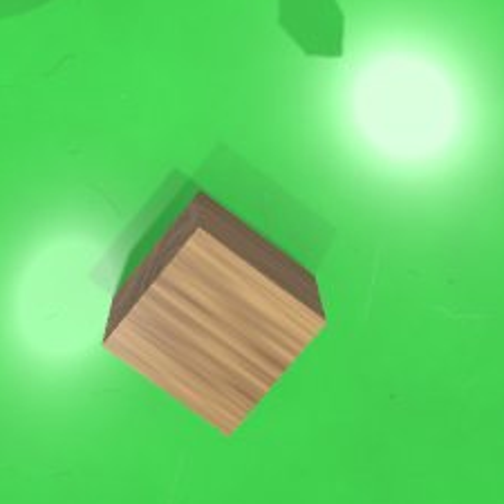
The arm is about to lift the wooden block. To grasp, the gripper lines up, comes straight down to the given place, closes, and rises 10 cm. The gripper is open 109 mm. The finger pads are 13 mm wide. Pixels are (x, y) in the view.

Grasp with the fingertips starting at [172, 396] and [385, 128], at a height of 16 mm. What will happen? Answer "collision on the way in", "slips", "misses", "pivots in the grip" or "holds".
holds
